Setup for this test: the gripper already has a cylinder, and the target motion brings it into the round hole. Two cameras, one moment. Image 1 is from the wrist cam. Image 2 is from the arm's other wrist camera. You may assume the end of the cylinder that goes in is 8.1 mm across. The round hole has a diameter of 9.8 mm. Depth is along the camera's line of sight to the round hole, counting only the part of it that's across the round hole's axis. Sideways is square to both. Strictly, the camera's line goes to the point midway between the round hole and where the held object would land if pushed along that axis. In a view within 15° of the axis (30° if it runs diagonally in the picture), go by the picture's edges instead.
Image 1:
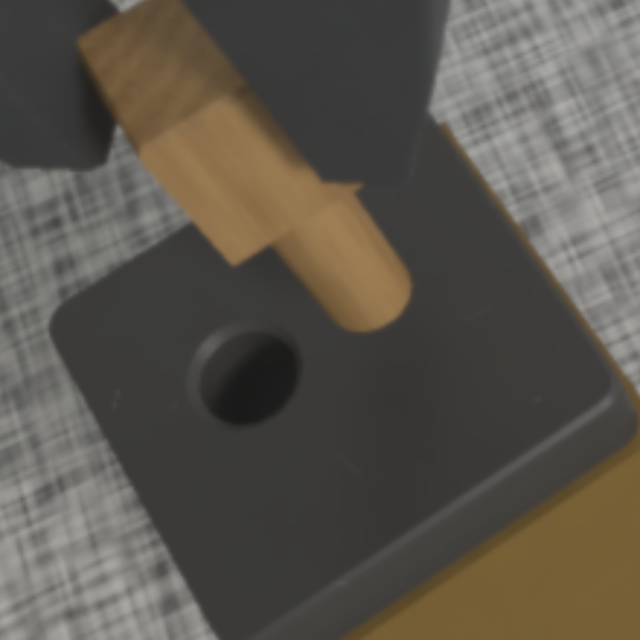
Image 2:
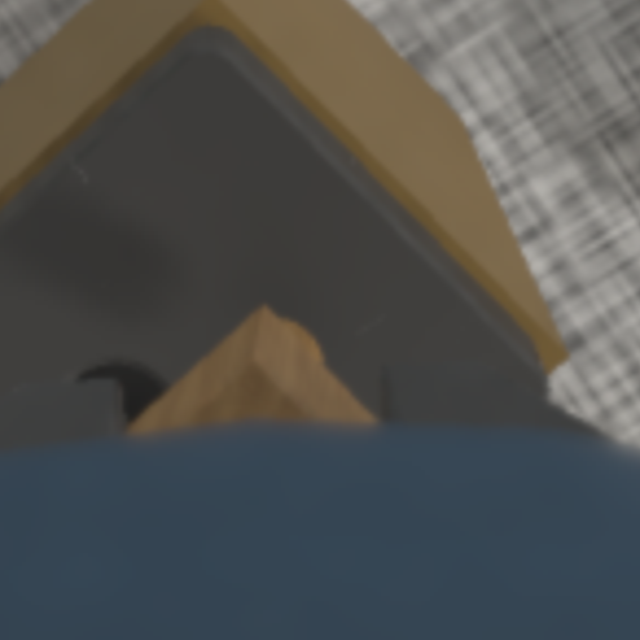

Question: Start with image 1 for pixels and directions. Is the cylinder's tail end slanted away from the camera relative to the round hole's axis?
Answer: Yes
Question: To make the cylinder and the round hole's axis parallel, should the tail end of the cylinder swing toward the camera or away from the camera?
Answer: Toward
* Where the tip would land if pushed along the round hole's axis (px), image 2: x=271, y=343
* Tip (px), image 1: x=368, y=292
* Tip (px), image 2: x=271, y=366
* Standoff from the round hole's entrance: 6.2 mm
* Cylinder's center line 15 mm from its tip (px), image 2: x=263, y=414
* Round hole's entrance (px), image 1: x=244, y=374
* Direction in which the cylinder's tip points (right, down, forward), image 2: [0.12, -0.11, 0.99]
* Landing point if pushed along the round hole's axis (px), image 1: x=391, y=320
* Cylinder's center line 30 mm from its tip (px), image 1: x=212, y=87
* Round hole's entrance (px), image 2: x=114, y=422
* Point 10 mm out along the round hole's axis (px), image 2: x=107, y=464
